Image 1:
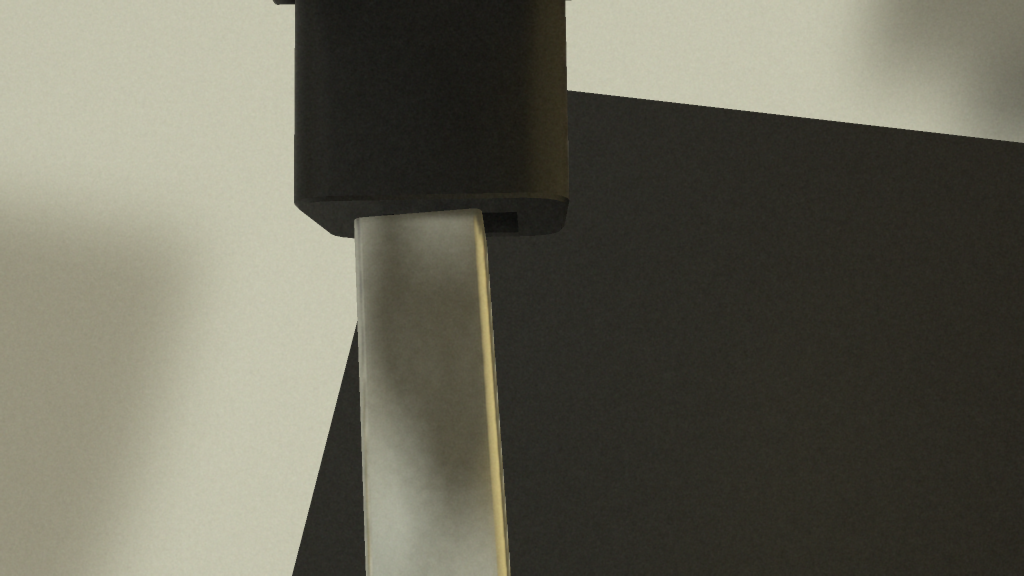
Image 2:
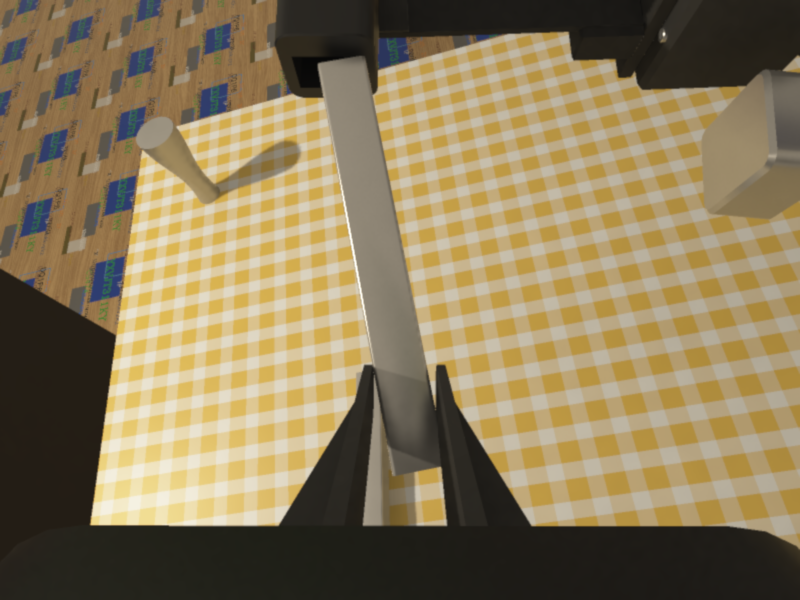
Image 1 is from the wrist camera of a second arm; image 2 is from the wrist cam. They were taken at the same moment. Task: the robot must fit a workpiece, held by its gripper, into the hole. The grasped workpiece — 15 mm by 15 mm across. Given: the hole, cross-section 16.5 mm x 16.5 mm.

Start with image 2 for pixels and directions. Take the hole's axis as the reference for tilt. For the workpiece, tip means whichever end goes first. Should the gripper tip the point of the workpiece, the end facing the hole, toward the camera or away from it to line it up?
Away from it

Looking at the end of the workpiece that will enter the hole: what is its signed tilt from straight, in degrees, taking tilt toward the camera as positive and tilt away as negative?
2°

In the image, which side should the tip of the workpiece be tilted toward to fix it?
Right

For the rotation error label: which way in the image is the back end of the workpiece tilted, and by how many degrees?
Right, 11°

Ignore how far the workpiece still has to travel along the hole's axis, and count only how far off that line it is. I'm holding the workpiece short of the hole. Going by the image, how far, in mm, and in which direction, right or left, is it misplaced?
7 mm, right

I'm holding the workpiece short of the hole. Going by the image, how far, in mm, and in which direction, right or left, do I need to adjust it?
7 mm, left

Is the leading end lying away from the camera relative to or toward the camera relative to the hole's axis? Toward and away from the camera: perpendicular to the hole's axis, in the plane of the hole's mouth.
toward

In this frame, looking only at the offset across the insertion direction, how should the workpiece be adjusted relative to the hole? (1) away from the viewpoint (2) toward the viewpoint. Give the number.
1

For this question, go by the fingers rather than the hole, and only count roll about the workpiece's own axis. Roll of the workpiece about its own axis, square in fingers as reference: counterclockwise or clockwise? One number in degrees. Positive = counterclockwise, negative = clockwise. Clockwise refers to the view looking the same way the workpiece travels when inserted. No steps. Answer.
0
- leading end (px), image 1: (423,234)
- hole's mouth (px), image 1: (454,223)
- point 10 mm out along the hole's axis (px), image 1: (455,300)
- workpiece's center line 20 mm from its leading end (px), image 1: (432,394)
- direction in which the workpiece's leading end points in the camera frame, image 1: [-0.07, -0.96, 0.28]
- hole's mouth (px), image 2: (321,72)
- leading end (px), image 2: (343,73)
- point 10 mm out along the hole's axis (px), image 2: (320,99)
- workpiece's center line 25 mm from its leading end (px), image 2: (357,144)
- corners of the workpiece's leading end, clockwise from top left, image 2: (317,63), (364,55), (367,82), (323,89)
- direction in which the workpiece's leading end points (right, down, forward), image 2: [-0.19, -0.96, 0.19]
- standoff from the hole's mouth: 2 mm
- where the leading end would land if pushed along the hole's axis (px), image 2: (343,66)
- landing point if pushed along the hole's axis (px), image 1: (423,214)

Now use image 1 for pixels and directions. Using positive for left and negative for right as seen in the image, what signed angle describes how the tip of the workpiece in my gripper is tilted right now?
3°
